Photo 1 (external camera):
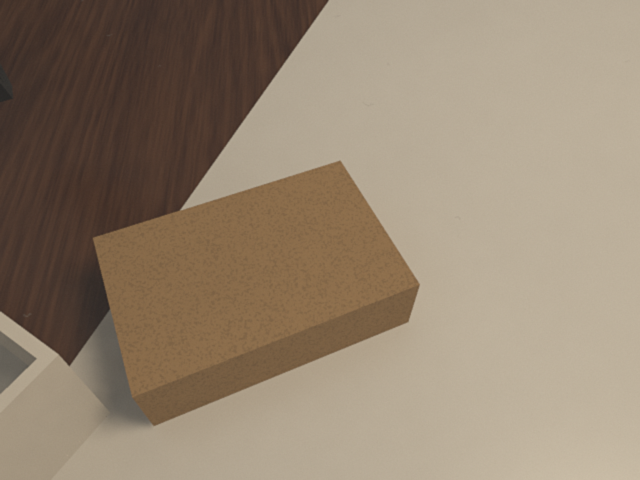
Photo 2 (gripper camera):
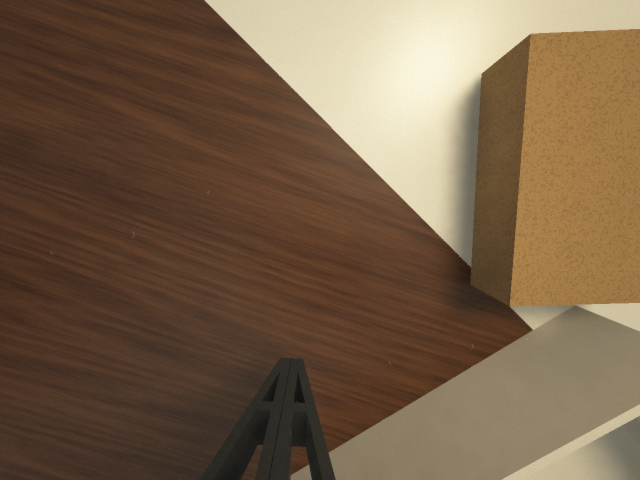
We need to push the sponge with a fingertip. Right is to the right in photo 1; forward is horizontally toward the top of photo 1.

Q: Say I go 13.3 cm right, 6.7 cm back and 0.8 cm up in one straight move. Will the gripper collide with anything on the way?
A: No.
